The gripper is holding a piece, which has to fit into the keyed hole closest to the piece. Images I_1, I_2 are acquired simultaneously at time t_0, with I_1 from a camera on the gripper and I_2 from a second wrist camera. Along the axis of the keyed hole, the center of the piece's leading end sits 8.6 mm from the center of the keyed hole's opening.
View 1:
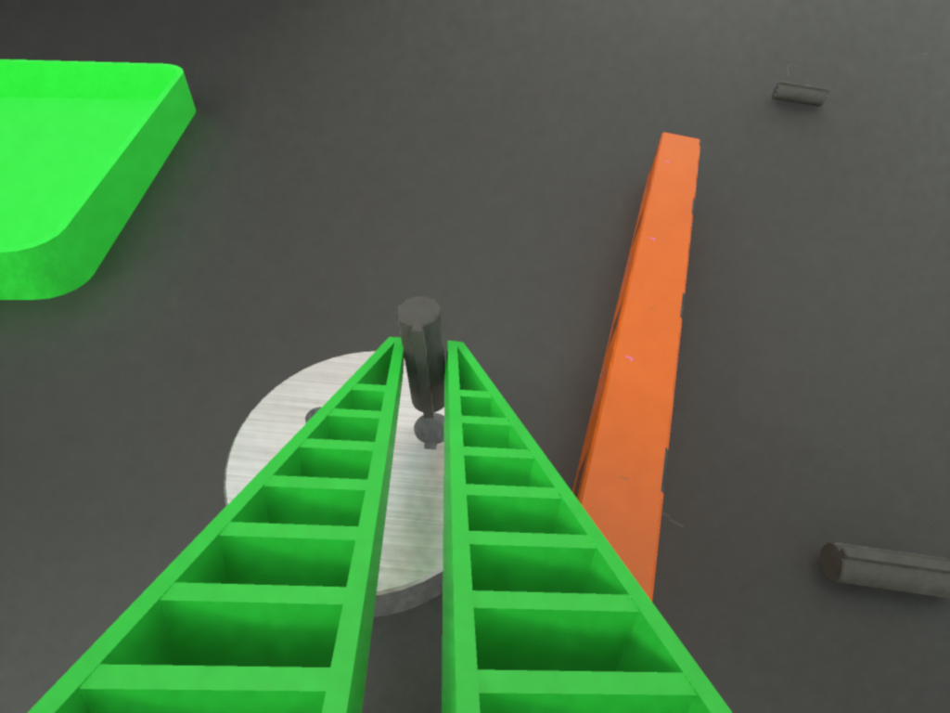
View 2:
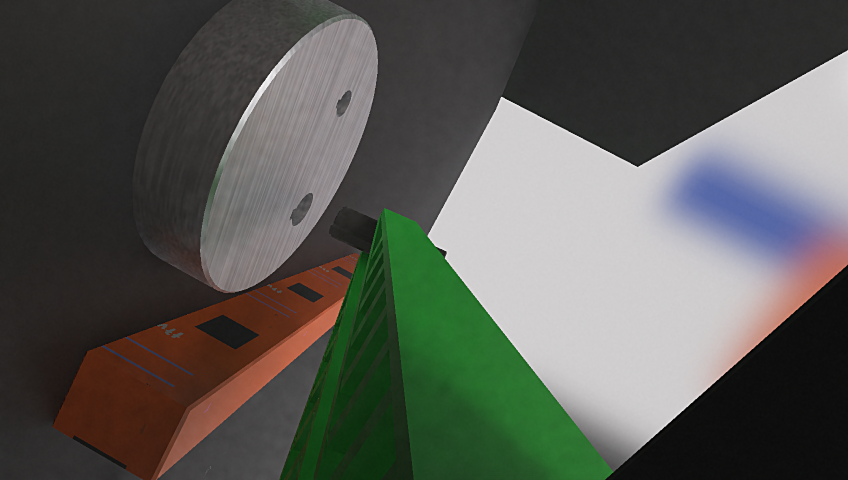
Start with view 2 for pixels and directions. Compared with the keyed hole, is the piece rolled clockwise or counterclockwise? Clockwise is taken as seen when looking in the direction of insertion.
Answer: Counterclockwise

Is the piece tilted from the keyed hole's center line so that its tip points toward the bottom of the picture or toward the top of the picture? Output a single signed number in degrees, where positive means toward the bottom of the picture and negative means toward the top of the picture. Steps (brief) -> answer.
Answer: Tip at (338, 221)
10 mm back along its center line: (376, 238)
If it were straight, that would be at (375, 241)
The difference has a component of 2.9 px toward the top of the picture
At about 4.21 px/mm, that's 2.9 / 4.21 = 0.7 mm
Its tail end leans asin(0.7 / 10) = 4° that way, so its tip points toward the bottom of the picture
Answer: +4

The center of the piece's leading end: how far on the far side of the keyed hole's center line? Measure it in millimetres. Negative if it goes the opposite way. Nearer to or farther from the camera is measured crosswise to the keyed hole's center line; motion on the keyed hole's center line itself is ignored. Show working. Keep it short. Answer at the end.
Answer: View 2: tip at (338, 221), keyed hole at (302, 209)
View 1: tip at (430, 399), keyed hole at (432, 428)
Let g be the gap along the axis, d the offset away from view 2's camera, and s the offset downward in view 2
s ≈ -1.5 mm
In view 2 it looks 8.5 mm out along the axis: 0.95 g + 0.3 d = 8.5
In view 1 it looks 6.4 mm out along the axis: 0.57 g + 0.71 d - 0.42 s = 6.4
Solving: g = 8.5 mm, d = 1.3 mm
Answer: +1.3

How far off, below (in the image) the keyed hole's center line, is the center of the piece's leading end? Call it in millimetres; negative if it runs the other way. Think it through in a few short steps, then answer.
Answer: Tip at (338, 221), keyed hole at (302, 209)
Gap along the axis ≈ 8.6 mm
Pushed straight in, it lands at (307, 204)
Its miss has a component of 6.3 px toward the top of the picture
Scale that way ≈ 4.21 px/mm
Offset = 6.3 / 4.21 = 1.5 mm
Answer: -1.5

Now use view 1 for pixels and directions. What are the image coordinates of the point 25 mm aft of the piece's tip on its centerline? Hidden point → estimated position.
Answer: (419, 316)

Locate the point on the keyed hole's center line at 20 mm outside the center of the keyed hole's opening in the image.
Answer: (433, 371)

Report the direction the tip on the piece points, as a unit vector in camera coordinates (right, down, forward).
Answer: [0.02, 0.68, 0.74]

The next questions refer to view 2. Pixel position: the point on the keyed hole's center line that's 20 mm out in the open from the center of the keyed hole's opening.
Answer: (376, 249)

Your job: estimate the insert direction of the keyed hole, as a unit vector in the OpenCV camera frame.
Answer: [-0.88, -0.47, 0.04]

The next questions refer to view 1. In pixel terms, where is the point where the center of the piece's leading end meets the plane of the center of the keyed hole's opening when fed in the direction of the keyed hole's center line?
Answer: (430, 421)
